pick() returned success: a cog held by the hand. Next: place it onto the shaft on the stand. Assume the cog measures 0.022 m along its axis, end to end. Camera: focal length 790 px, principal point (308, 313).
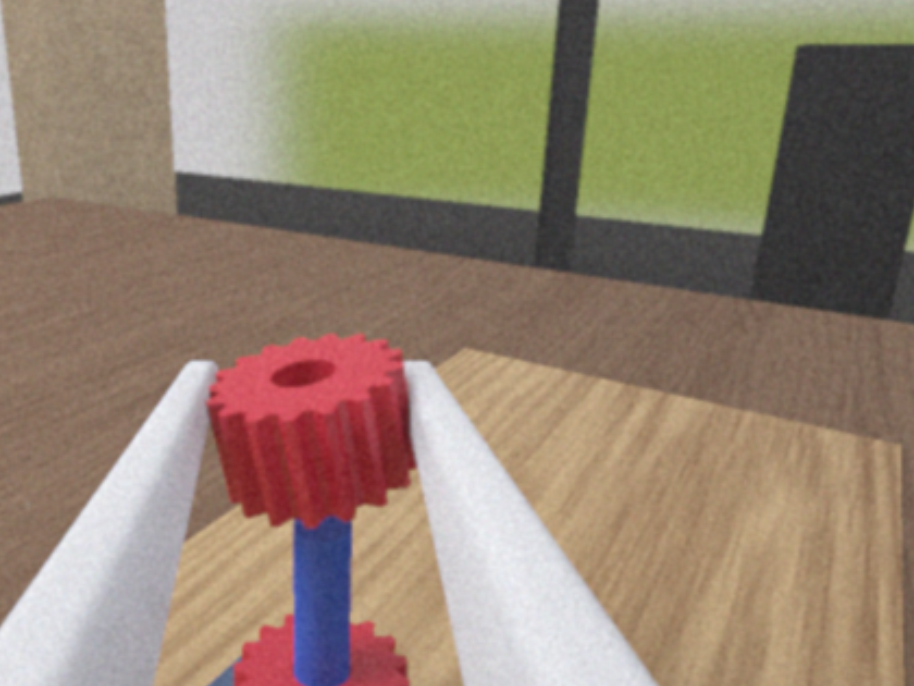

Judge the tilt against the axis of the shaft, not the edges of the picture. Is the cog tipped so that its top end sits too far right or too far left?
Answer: left
